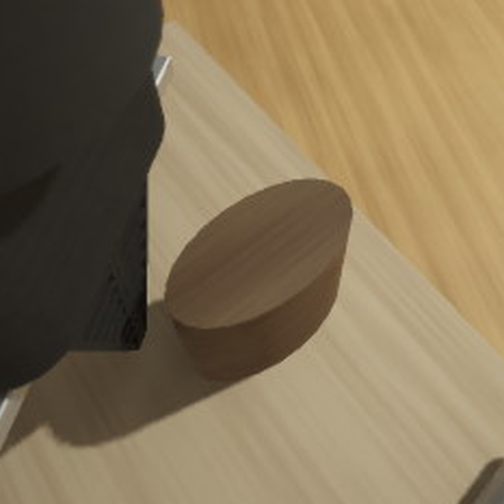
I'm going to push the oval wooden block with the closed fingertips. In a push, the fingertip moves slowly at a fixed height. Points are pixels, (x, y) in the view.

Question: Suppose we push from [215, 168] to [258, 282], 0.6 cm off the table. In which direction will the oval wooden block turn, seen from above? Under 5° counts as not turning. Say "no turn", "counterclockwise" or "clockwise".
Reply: no turn

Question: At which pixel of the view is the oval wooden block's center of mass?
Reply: [264, 284]
